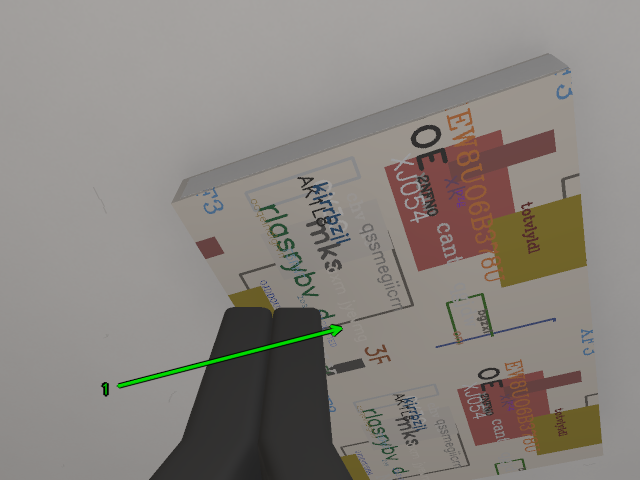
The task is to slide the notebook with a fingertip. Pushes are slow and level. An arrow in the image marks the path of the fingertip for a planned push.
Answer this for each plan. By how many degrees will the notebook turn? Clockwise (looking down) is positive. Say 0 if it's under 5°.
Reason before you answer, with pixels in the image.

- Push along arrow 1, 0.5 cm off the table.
Center of mass: (425, 338)
Path: (119, 385) to (340, 328)
Looking along the push, its line passes 1.1 cm left of the center of mass.
Pushing on the left turns it clockwise.
Answer: 15
